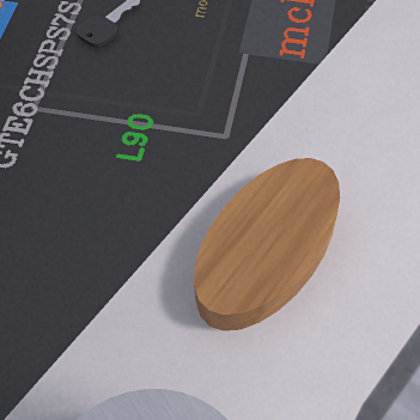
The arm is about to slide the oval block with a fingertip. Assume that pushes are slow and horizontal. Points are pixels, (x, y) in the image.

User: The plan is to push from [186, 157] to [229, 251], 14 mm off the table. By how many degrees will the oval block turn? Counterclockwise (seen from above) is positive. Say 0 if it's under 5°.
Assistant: 22
